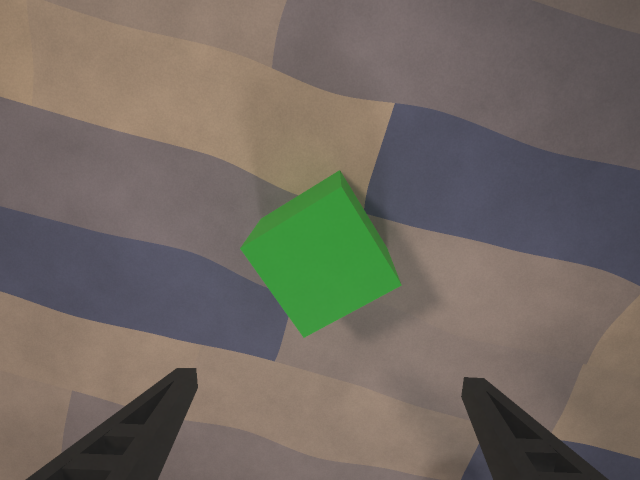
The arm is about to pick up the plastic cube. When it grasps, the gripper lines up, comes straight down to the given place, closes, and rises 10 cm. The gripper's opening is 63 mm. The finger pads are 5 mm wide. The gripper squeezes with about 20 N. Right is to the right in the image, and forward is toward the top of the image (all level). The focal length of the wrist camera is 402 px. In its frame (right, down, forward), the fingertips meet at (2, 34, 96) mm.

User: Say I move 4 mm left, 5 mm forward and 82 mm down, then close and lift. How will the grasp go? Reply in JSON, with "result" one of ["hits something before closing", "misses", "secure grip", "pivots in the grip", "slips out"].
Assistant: {"result": "secure grip"}

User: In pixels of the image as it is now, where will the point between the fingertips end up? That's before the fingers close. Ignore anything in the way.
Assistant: (322, 249)

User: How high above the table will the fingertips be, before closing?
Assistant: 25 mm

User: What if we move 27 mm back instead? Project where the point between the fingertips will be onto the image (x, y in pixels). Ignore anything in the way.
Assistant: (327, 472)

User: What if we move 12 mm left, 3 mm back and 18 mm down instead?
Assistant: (287, 349)

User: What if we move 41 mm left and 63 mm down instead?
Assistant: (224, 277)
